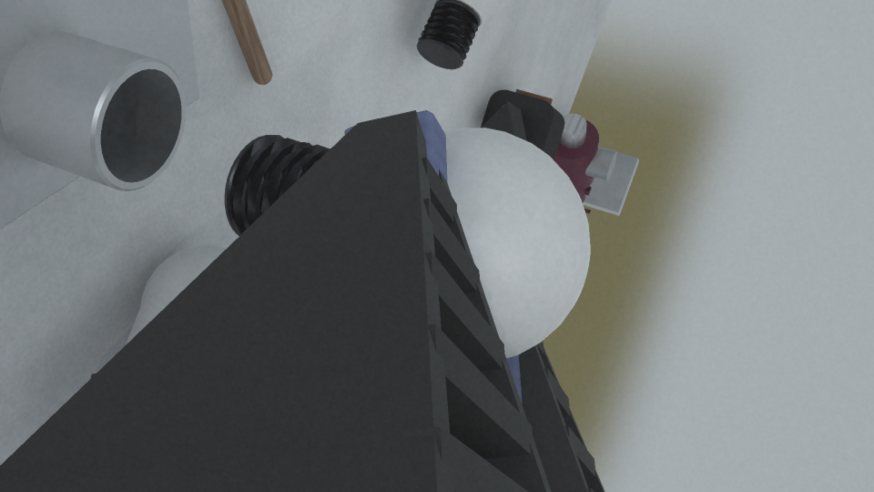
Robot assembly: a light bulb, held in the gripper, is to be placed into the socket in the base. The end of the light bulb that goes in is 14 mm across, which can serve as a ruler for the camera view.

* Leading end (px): (260, 187)
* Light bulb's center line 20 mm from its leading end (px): (395, 224)
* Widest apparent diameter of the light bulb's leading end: 108 px
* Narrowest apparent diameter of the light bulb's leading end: 69 px
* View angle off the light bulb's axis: 51.2°
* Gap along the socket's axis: 18.5 mm
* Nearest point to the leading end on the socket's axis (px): (263, 166)
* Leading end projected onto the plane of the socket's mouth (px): (141, 146)
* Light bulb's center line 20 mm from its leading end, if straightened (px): (403, 236)
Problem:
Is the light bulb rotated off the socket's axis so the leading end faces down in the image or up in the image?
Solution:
Down
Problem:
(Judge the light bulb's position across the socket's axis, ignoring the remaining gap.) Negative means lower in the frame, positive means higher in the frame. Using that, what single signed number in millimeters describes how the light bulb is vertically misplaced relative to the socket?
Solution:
-2.6 mm
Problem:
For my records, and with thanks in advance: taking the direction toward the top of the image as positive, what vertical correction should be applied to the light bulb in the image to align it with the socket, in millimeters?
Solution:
+2.6 mm
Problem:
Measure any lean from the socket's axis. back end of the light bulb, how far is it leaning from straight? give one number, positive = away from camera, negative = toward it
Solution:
-9.2°
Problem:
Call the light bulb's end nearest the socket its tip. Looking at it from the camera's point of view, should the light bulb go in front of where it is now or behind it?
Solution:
front
